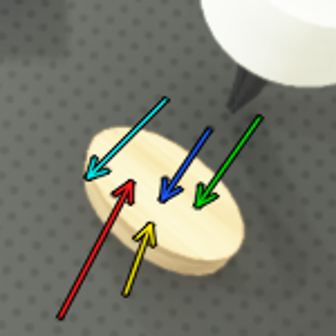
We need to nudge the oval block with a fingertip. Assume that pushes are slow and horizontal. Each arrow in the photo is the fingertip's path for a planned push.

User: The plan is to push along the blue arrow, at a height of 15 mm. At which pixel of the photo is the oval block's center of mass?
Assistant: (160, 202)

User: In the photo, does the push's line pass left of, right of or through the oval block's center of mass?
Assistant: Through it

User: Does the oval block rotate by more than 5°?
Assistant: No.
